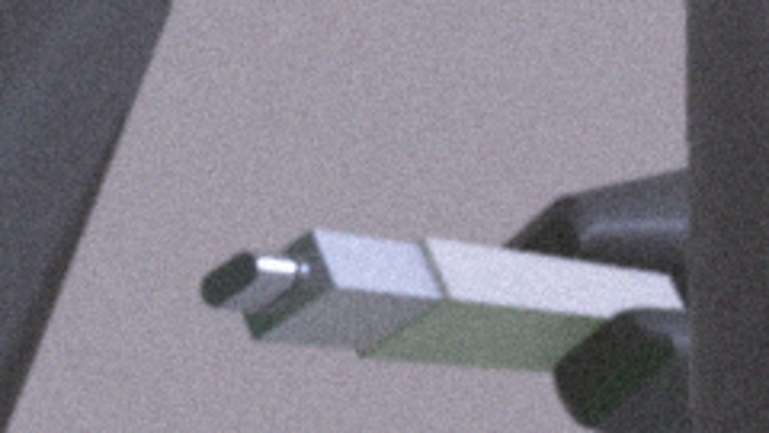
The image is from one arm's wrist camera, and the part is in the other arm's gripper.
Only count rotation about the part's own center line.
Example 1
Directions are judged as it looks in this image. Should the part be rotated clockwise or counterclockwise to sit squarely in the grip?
counterclockwise
